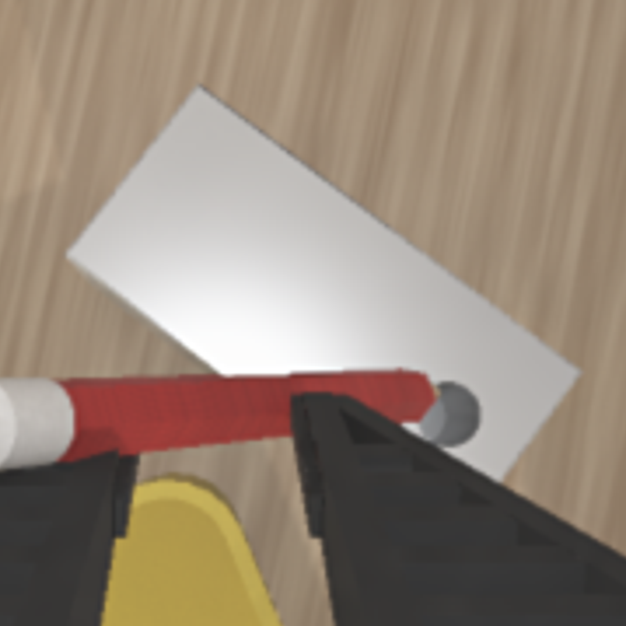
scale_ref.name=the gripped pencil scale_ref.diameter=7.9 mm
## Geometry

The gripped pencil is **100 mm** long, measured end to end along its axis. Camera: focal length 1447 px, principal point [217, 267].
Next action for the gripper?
Tilt the gripped pencil's back end 32 degrees right and 3 degrees up in the image, pivoting on its leading end. Move the gripped pencil 1.6 mm right and 3.0 mm down in the image. Then slide it straight in.
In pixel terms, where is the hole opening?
[448, 414]
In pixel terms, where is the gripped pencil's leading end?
[439, 392]
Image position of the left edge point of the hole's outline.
[415, 414]
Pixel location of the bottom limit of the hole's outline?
[449, 447]
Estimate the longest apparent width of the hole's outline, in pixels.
67
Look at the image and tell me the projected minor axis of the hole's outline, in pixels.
65
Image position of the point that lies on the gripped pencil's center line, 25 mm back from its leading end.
[362, 398]
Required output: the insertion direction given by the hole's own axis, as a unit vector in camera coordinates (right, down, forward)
[0.00, 0.11, 0.99]
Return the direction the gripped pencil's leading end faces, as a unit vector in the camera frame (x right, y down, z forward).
[0.52, 0.05, 0.85]
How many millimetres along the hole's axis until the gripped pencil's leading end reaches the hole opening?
Unclear when looking along the axis: roughly 0 to 16 mm. A side view would settle it.
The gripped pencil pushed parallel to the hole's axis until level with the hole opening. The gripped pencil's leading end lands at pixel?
[437, 393]
